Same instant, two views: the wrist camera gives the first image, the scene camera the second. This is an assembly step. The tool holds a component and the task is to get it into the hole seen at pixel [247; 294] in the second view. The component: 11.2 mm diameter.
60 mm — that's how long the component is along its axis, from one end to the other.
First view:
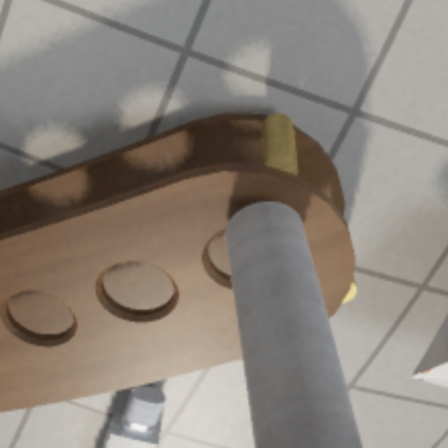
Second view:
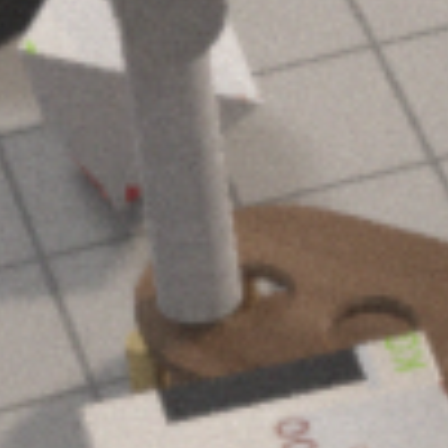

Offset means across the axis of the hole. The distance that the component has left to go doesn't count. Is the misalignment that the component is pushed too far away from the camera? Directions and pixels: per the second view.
No
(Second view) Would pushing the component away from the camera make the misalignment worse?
No
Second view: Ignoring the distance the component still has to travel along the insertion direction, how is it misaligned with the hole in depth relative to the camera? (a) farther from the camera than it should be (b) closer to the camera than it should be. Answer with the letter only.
b
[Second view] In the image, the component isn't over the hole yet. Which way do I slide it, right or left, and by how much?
Right, 6.3 mm
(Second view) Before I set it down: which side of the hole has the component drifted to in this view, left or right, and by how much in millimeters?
Left, 6.3 millimeters
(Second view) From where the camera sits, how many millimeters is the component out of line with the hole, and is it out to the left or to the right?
6.3 mm, to the left
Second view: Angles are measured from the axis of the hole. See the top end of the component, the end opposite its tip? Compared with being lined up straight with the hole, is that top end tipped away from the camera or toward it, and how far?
Away from the camera, 8 degrees.
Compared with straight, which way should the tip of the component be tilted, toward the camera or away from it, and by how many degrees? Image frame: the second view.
Away from the camera, 8°
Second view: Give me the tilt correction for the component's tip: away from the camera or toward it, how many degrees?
Away from the camera, 8°
